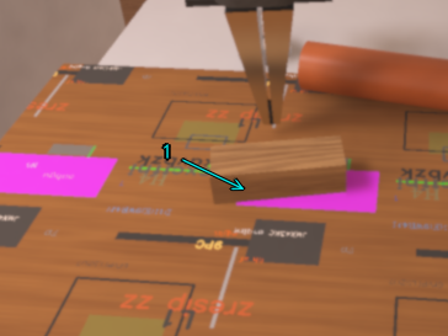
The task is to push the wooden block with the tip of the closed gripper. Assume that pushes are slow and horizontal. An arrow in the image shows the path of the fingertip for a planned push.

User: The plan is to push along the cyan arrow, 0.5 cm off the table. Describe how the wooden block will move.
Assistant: It slides, and turns counterclockwise by about 20° (seen from above).
